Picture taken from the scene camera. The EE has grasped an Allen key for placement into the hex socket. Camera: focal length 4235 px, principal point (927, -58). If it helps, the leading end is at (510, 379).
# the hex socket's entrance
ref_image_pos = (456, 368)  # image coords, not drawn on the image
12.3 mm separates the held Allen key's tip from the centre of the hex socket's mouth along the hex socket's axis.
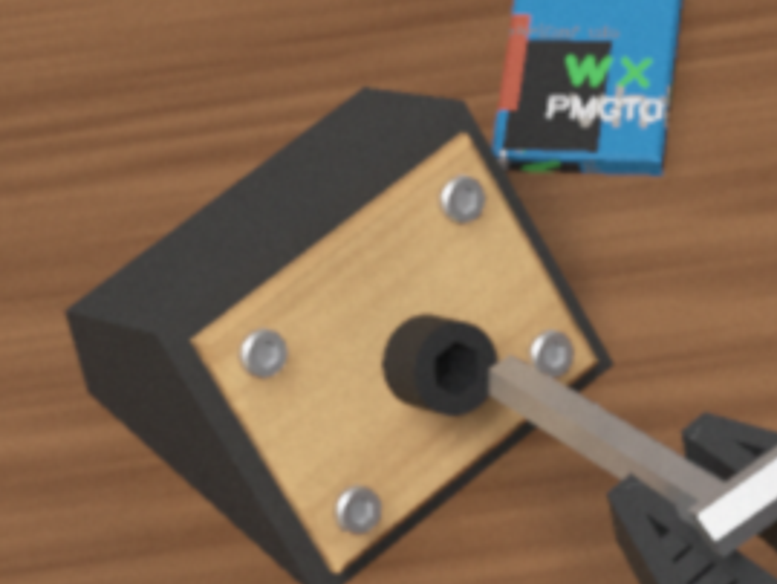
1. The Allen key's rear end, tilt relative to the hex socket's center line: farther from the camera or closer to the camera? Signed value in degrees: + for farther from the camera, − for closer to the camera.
-12
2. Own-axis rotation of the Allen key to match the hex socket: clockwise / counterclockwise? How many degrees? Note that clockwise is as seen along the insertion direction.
0°
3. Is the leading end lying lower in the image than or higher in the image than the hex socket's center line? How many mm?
0 mm
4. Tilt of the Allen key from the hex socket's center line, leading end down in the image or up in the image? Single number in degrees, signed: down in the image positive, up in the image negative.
-6
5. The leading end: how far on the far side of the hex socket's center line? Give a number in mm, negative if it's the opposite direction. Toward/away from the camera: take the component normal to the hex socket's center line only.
0
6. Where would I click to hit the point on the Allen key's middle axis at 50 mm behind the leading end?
(648, 465)
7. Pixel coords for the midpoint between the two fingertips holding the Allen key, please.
(660, 475)
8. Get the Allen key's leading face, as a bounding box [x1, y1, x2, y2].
[488, 355, 531, 403]
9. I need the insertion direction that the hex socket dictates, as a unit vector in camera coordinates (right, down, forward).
[-0.57, -0.04, 0.82]
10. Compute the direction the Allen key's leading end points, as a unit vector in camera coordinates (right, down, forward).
[-0.38, -0.08, 0.92]
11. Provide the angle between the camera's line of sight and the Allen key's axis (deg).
20°
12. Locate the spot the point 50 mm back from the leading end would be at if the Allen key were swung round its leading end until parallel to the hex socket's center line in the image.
(745, 436)
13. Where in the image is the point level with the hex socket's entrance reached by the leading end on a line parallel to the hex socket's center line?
(458, 367)
